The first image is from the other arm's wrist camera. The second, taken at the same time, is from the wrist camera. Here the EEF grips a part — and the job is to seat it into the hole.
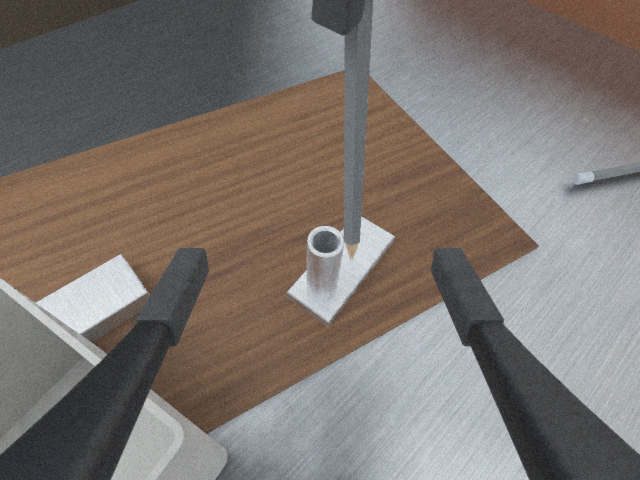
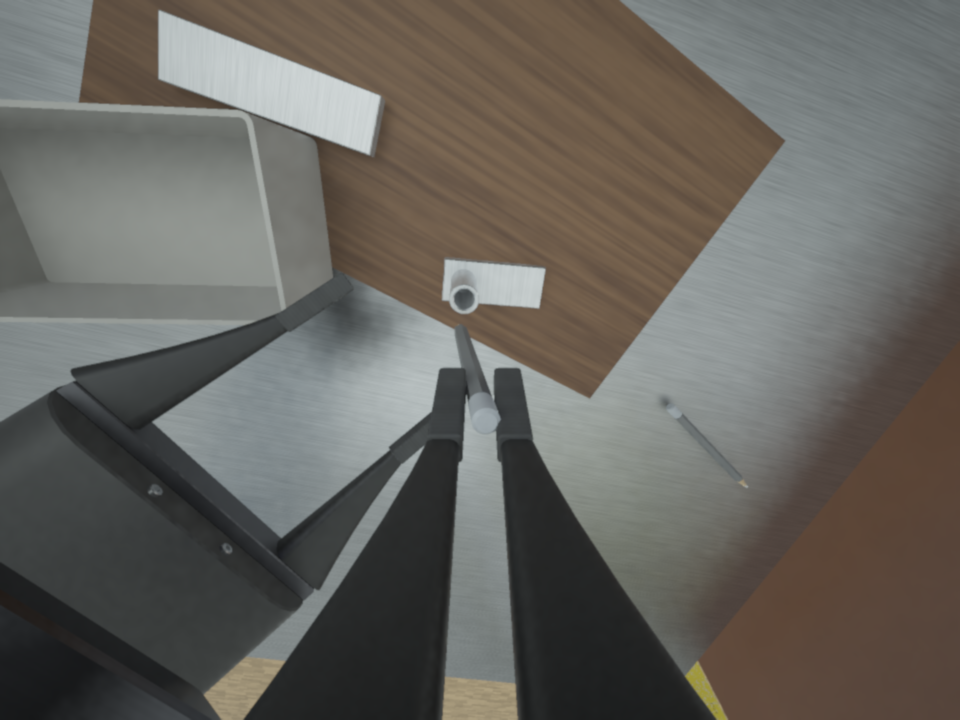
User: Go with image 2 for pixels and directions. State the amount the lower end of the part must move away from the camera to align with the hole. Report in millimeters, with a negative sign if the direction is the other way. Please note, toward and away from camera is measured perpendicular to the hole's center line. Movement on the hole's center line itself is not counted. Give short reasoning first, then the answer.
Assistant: Image 2: leading end at [458, 324], hole at [464, 299]
Image 1: leading end at [351, 261], hole at [325, 240]
Let g be the gap along the axis, d the offset away from image 2's camera, and s the offset to the right in image 2
s ≈ -3.5 mm
In image 2 it looks 14.8 mm out along the axis: 0.25 g + 0.97 d + 0.03 s = 14.8
In image 1 it looks -8.3 mm out along the axis: 0.54 g - 0.38 d + 0.75 s = -8.3
Solving: g = 0.3 mm, d = 15.3 mm
Answer: -15.3
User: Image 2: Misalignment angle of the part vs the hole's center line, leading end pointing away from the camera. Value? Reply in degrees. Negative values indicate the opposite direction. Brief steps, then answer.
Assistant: If it were straight, the part would be seen about 18° from end-on
It's seen about 11° from end-on
Its back end leans 18 - 11 = 7° closer to the camera, so its leading end points farther from the camera
Answer: 7
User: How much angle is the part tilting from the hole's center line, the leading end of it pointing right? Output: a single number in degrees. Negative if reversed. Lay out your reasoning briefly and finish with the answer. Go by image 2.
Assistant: Leading end at [458, 324]
50 mm back along its center line: [464, 345]
If it were straight, that would be at [458, 358]
The difference has a component of 6.1 px right
At about 2.12 px/mm, that's 6.1 / 2.12 = 2.9 mm
Its back end leans asin(2.9 / 50) = 3° that way, so its leading end points left
Answer: -3
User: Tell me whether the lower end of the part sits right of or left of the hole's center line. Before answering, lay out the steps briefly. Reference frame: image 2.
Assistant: Leading end at [458, 324], hole at [464, 299]
Gap along the axis ≈ 0.2 mm
Pushed straight in, it lands at [458, 324]
Its miss has a component of 6.0 px left
Scale that way ≈ 1.7 px/mm
Offset = 6.0 / 1.7 = 3.5 mm
Answer: Left
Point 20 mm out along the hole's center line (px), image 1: [327, 214]
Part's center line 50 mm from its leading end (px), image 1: [353, 176]
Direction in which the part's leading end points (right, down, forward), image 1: [0.04, 0.64, 0.77]
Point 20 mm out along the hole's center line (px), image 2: [464, 309]
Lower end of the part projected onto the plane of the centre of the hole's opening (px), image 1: [351, 261]
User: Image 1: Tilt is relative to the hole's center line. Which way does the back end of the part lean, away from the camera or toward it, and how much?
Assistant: Away from the camera, 6 degrees.
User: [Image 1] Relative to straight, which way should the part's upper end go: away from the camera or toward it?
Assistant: Its upper end should go toward the camera.
